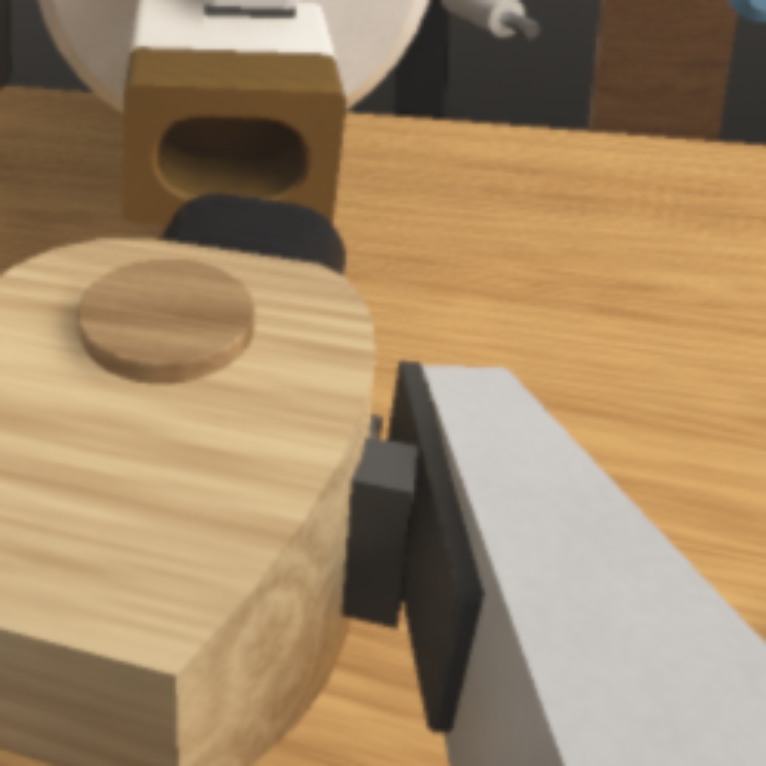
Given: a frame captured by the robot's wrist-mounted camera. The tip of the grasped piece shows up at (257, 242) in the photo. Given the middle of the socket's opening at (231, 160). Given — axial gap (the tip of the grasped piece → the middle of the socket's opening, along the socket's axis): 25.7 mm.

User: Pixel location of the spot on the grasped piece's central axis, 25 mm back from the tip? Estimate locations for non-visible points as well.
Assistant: (187, 400)

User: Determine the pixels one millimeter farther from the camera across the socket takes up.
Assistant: 7.0

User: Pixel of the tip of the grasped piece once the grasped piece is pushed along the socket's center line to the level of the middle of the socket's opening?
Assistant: (248, 128)

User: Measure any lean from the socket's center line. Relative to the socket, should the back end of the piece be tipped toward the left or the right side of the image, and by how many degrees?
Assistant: Toward the right side, 15.7 degrees

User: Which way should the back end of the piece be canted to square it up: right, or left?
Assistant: It should be canted right.

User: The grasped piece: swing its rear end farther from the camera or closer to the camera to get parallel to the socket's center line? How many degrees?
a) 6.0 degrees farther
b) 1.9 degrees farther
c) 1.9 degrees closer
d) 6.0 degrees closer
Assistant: b

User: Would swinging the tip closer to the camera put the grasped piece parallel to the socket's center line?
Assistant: Yes

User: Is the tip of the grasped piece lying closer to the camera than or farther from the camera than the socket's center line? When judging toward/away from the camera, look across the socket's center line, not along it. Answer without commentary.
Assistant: Closer

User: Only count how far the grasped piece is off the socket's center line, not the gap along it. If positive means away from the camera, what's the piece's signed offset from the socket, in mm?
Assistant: -4.4 mm

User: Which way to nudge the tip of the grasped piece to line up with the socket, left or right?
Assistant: Left

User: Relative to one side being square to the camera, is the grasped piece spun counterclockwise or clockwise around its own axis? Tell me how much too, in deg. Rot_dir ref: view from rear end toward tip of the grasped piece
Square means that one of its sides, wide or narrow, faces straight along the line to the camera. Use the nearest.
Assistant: 19.3 degrees counterclockwise

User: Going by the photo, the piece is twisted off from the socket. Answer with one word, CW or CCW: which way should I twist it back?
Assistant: CW

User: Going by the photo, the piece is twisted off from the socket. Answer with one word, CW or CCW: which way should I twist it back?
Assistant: CW

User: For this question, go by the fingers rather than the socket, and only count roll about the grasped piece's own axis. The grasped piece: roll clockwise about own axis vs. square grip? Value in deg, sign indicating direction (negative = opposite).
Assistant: -3.0
